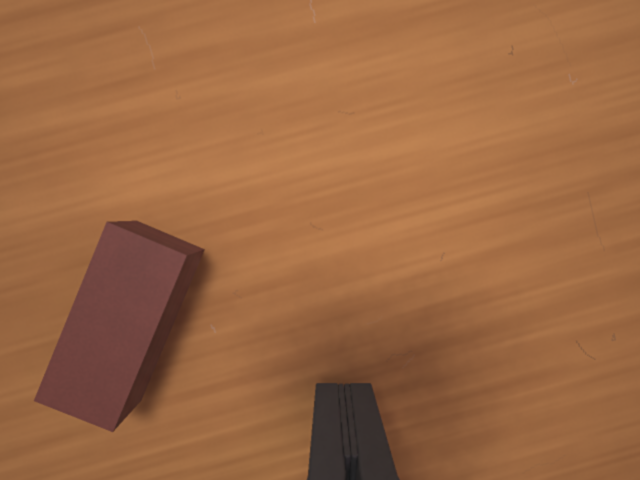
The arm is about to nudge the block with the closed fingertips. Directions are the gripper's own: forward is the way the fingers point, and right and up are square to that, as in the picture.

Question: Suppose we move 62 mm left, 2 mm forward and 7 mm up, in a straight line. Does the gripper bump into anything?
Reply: Yes.

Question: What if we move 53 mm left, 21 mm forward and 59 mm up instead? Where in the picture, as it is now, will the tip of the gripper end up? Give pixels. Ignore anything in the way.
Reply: [144, 169]
